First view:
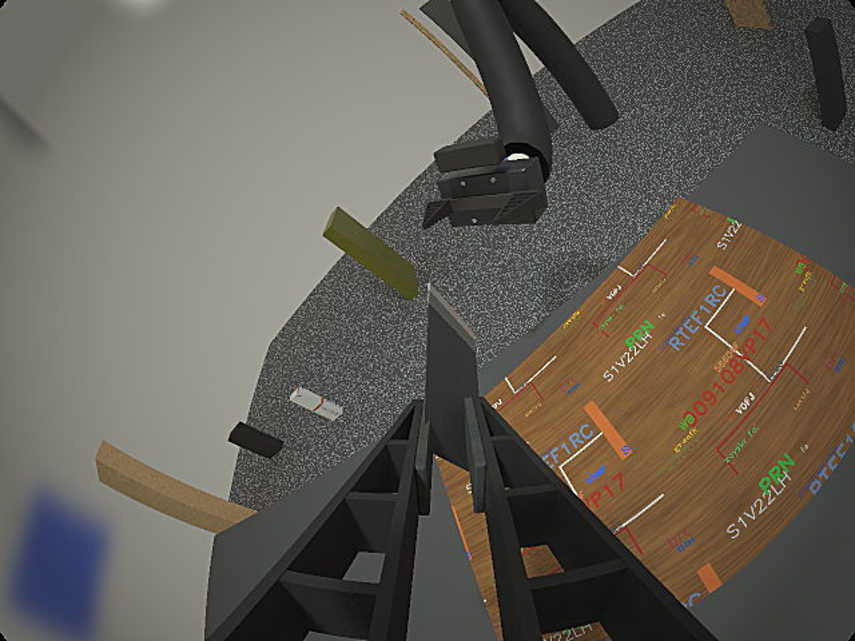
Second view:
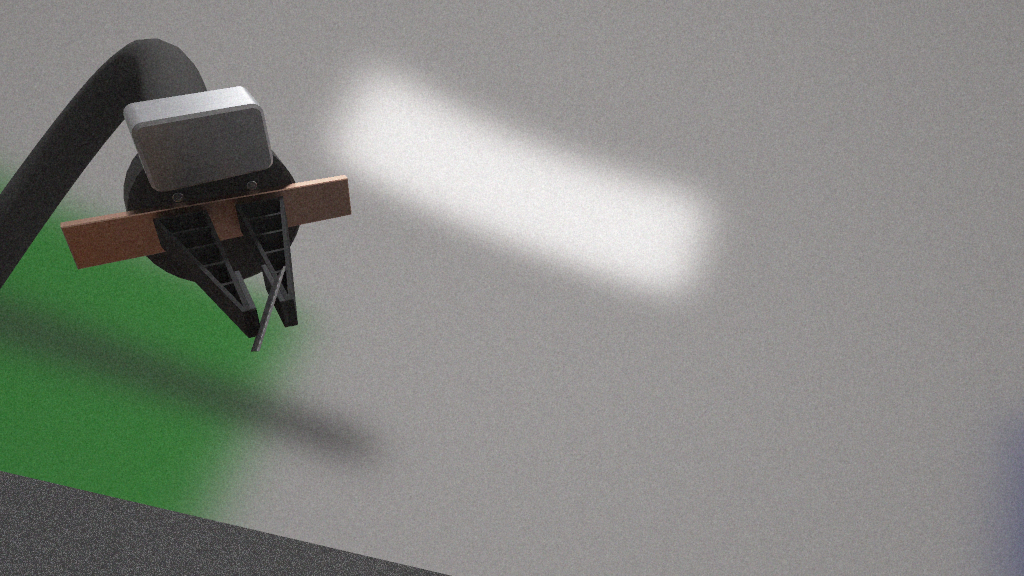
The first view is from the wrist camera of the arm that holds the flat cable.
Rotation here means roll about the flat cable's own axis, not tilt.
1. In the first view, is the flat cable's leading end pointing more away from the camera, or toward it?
Away

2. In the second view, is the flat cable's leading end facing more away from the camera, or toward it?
Toward

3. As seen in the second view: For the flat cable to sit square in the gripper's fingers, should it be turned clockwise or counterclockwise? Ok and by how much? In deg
31.5 degrees counterclockwise

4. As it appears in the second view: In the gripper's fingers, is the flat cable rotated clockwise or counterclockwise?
Clockwise

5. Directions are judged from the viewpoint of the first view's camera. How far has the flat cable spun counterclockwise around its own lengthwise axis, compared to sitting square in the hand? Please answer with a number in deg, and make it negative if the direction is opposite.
+31.5
